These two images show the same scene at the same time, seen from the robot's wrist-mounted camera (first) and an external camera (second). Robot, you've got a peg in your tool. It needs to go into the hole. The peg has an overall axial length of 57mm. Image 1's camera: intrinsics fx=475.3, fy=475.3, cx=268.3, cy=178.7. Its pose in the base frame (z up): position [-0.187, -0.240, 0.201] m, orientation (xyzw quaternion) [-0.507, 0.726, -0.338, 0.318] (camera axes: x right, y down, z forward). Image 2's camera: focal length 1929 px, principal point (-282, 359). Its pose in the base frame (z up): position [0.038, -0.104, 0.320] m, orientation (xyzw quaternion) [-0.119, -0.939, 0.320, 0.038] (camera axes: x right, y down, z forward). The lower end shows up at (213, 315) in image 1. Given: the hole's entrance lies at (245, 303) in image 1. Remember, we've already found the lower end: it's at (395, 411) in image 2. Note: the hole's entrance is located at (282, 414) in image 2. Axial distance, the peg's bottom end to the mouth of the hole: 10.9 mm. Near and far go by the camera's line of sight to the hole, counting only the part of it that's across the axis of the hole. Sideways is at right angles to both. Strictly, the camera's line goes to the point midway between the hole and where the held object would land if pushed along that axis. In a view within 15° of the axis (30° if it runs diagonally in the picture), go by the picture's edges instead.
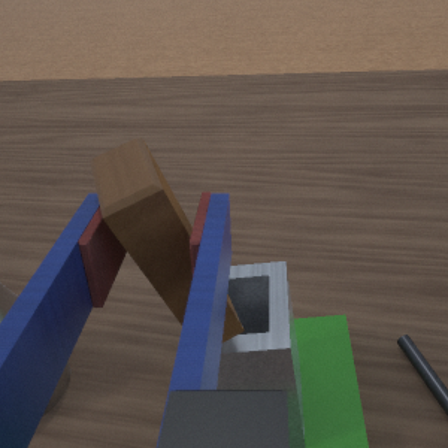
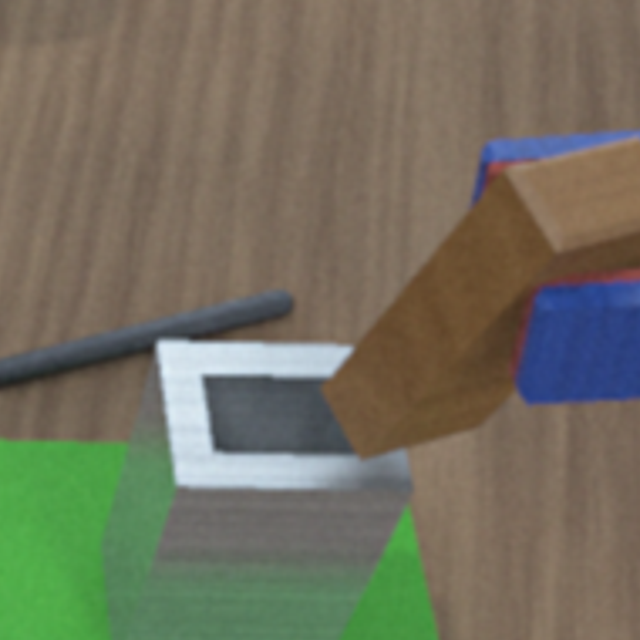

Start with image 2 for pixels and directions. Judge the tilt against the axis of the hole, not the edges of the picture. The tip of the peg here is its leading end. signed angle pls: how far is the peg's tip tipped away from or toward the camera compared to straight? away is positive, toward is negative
+3°
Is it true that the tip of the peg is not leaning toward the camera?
Yes
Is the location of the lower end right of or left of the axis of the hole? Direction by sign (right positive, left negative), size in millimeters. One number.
14
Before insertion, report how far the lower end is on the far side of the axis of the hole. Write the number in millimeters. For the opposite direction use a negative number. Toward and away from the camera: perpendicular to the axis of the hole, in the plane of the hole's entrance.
-1
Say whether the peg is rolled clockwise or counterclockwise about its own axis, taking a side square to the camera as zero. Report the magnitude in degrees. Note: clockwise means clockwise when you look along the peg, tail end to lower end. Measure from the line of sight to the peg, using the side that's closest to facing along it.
Clockwise, 26 deg
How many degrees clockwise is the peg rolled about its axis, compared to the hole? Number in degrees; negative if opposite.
-22
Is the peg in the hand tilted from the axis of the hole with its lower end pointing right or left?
Left
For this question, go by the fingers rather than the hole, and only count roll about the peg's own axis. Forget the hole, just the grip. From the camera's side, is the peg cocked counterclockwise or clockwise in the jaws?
counterclockwise
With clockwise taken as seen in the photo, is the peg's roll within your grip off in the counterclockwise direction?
Yes
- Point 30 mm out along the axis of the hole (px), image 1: (230, 232)
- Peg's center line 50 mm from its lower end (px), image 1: (136, 193)
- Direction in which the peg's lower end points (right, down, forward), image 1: [0.25, 0.70, 0.66]
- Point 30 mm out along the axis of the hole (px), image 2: (331, 286)
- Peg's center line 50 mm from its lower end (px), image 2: (574, 219)
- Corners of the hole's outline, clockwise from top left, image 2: (200, 373), (350, 376), (367, 457), (212, 453)
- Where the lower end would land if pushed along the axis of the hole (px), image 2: (375, 455)
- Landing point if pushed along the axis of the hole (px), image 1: (220, 339)
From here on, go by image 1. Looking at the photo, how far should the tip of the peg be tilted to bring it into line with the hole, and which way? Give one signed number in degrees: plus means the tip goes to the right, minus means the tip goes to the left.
-9°
